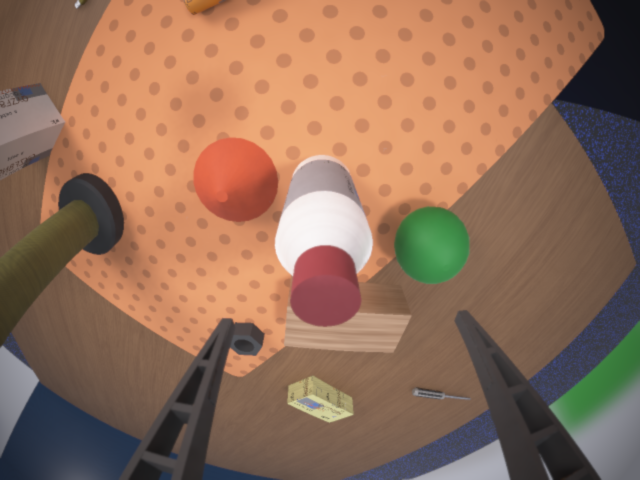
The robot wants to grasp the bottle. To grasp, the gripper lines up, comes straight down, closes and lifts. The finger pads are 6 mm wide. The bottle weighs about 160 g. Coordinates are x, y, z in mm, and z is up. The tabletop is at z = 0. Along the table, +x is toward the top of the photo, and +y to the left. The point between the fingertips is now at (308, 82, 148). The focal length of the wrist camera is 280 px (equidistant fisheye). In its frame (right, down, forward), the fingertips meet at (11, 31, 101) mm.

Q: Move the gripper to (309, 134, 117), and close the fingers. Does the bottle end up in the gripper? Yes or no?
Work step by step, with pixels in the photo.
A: Open fingertips: (156, 271) and (326, 272)
Their height above the table: 117 mm
Way in: a finger hits the bottle at (328, 300).
Answer: No

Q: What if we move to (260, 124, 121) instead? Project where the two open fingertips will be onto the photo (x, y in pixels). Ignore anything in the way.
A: (194, 339) and (341, 344)

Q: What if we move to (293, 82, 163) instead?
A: (234, 376) and (455, 367)

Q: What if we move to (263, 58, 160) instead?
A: (301, 406) and (475, 388)

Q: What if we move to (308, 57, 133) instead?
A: (299, 298) and (488, 288)

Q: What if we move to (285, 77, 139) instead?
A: (258, 343) and (443, 336)

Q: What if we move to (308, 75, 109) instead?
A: (266, 265) and (440, 261)

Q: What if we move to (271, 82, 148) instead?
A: (250, 374) and (431, 368)

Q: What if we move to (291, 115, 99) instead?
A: (205, 278) and (359, 277)
